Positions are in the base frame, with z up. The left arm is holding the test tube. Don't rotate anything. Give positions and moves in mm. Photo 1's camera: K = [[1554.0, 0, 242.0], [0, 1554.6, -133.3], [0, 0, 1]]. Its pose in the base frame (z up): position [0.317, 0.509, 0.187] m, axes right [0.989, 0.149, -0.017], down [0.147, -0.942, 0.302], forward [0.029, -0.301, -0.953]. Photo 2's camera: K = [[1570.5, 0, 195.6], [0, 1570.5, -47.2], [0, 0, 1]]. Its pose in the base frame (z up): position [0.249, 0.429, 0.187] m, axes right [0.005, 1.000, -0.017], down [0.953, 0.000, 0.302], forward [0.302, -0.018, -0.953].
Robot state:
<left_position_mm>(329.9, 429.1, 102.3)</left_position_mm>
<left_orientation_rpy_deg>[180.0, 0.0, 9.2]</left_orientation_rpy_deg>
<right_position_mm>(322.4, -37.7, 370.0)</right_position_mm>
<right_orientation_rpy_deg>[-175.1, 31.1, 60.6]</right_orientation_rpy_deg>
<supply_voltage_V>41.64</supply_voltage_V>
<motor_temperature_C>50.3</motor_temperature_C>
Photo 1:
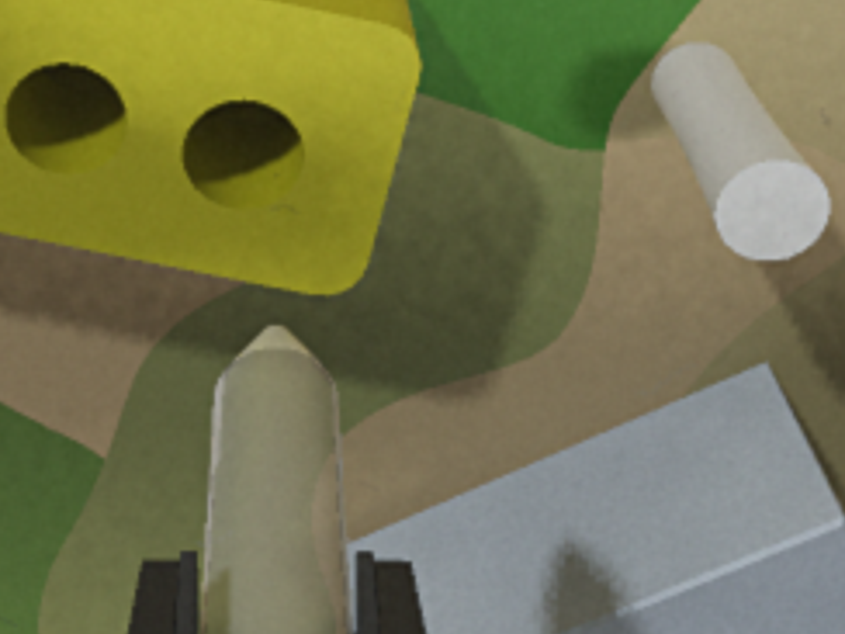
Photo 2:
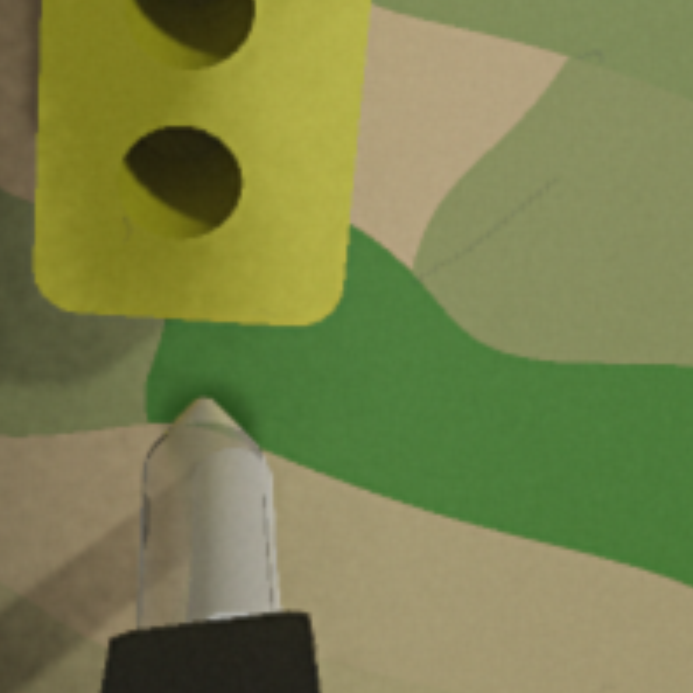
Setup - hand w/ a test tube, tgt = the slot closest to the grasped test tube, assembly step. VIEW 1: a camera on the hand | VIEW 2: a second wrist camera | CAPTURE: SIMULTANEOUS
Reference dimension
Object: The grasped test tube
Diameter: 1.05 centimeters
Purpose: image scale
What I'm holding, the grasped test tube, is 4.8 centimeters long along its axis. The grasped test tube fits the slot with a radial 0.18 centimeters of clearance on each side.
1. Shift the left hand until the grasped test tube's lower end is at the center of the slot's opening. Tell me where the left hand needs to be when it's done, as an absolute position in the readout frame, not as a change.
(326.7, 425.9, 62.7)
